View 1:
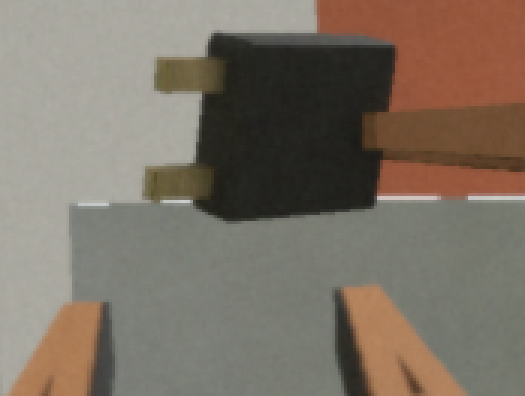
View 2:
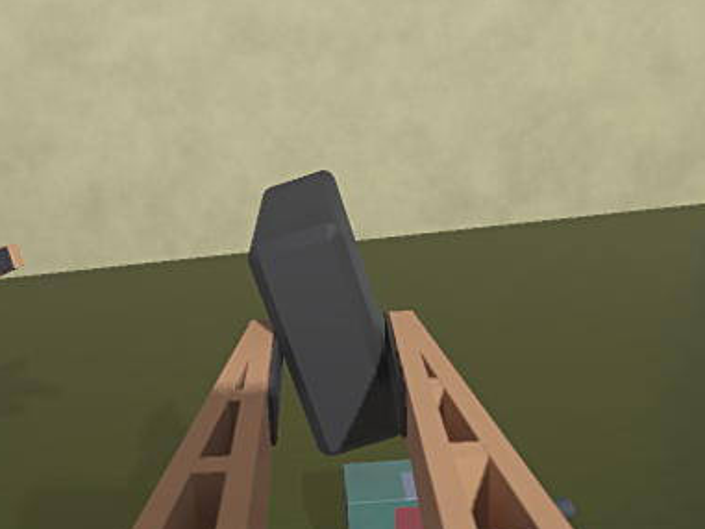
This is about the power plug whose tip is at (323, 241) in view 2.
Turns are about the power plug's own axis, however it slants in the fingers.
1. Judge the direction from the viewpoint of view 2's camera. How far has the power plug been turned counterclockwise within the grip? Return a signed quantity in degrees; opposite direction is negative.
+15
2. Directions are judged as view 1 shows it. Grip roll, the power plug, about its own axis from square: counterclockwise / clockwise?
clockwise
